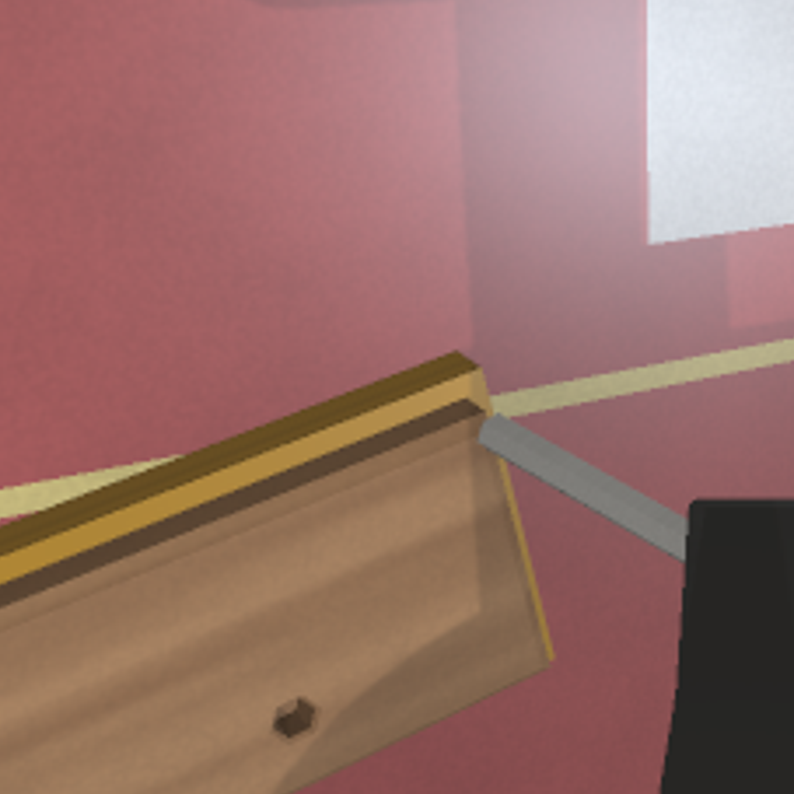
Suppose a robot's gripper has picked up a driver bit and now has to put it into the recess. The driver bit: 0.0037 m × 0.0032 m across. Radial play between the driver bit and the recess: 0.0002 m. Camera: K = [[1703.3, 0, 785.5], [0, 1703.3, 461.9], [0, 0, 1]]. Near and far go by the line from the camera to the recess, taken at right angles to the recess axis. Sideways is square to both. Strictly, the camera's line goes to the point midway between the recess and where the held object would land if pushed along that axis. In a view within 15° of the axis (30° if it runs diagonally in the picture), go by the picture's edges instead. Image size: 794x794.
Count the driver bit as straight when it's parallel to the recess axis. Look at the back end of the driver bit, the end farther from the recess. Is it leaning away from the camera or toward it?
Away

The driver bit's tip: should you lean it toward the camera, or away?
away

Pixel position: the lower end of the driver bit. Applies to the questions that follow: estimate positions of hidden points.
(490, 430)

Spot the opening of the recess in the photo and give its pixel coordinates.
(295, 720)

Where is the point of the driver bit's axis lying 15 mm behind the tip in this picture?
(608, 497)

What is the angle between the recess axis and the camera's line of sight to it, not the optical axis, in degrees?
34

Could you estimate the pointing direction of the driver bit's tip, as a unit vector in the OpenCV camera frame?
[-0.78, -0.40, 0.48]

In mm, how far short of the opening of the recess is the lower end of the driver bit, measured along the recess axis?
6.4 mm

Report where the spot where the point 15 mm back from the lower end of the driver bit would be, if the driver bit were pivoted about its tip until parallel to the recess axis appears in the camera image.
(566, 484)

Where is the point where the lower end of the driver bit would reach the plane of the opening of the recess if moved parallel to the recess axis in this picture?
(461, 409)

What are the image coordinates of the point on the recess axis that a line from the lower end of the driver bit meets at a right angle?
(320, 750)

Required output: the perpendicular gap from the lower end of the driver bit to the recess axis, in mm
33.9
